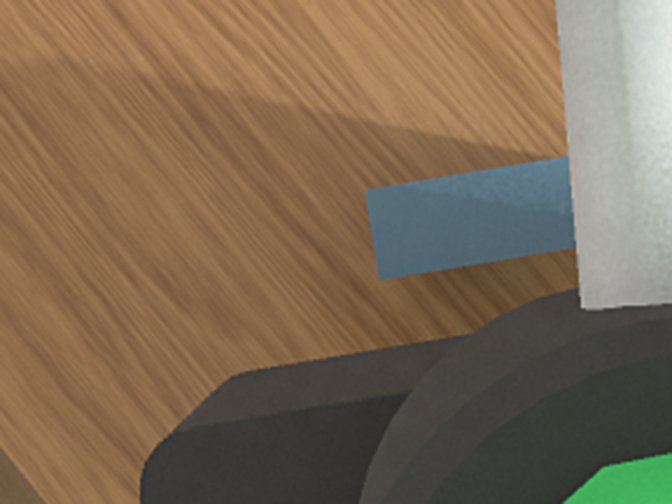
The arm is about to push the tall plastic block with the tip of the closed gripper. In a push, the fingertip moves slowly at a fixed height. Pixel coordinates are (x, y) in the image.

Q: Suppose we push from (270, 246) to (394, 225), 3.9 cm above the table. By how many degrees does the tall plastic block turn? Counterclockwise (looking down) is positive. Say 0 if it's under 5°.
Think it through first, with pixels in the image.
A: In the image, it goes mostly right.
The center of mass is at (483, 211).
The push's line passes through the center of mass.
Pushing right, through the center of mass, slides it with almost no turn.
Answer: 0
